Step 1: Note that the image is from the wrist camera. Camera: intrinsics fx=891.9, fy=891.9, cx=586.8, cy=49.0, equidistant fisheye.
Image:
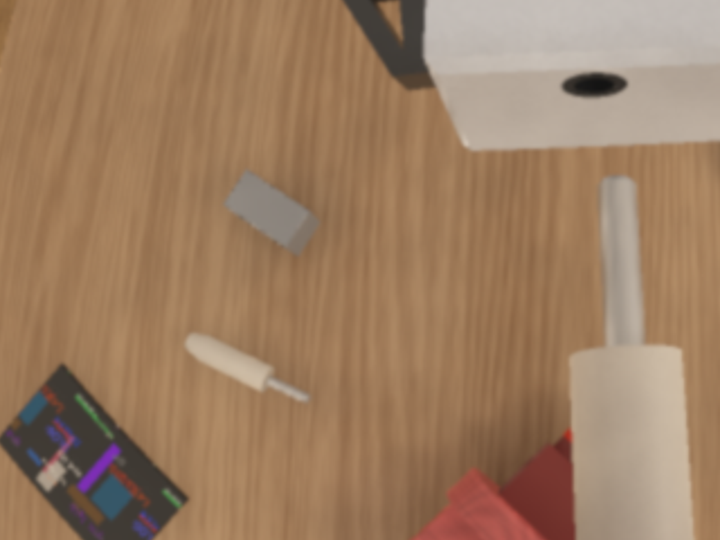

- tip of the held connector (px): (616, 180)
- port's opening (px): (594, 85)
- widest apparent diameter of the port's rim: 41 px
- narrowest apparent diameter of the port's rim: 15 px
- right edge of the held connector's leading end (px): (629, 179)
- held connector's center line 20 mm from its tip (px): (626, 375)
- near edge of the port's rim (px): (593, 77)
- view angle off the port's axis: 68 degrees
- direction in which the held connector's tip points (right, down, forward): [-0.04, -0.87, 0.49]
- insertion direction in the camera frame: [-0.04, -0.91, 0.41]
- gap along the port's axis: 10.6 mm
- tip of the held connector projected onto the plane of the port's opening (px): (611, 84)

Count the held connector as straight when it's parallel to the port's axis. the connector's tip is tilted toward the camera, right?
no

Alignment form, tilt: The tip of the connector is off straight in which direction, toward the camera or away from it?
The tip is off straight by 5° away from the camera.
